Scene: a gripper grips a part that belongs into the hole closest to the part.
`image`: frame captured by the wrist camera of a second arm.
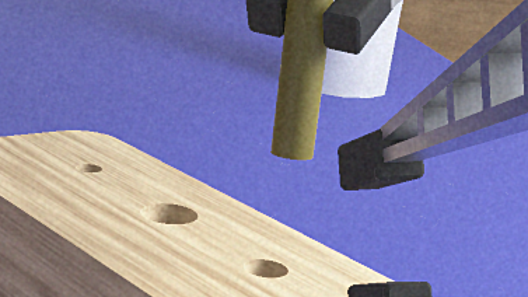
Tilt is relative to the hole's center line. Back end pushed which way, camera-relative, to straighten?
Toward the camera.
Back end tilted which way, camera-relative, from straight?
Away from the camera.
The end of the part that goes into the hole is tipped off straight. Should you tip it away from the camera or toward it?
away
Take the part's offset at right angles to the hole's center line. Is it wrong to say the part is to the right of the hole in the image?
No
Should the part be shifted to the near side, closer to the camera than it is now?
Yes
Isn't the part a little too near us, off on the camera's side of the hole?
No
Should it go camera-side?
Yes.
